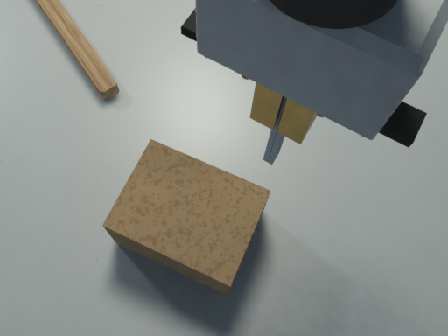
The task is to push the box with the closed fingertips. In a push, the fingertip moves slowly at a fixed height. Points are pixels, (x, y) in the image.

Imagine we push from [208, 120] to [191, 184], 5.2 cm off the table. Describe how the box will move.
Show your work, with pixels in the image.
In the image, it goes mostly down.
The center of mass is at [189, 217]. Projected to the push's height, it's at [188, 210].
The push's line passes through the center of mass.
Pushing down, through the center of mass, slides it with almost no turn.
Answer: It slides along with almost no turn.
